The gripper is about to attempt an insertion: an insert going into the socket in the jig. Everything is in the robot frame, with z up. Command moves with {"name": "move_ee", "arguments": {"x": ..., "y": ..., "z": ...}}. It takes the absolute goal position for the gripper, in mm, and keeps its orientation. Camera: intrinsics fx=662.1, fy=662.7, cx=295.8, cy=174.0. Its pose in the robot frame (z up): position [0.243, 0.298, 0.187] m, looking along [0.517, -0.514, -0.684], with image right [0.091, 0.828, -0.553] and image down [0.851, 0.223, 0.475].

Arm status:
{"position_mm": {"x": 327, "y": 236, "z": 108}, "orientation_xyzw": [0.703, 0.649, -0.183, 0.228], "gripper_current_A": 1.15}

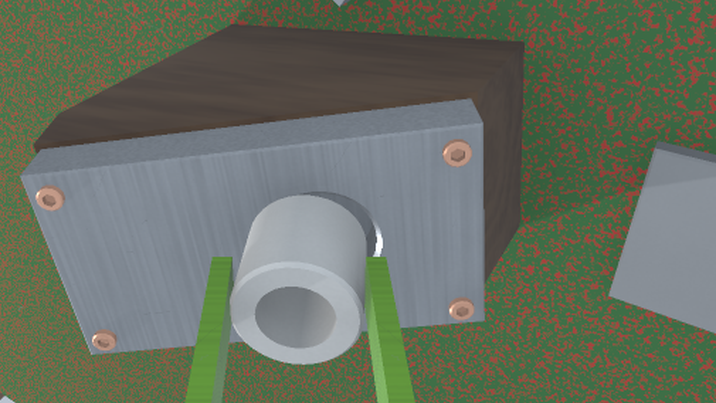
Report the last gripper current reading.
1.15 A
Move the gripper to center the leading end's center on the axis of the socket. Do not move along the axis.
{"name": "move_ee", "arguments": {"x": 331, "y": 238, "z": 107}}
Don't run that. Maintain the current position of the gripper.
{"name": "move_ee", "arguments": {"x": 327, "y": 236, "z": 108}}
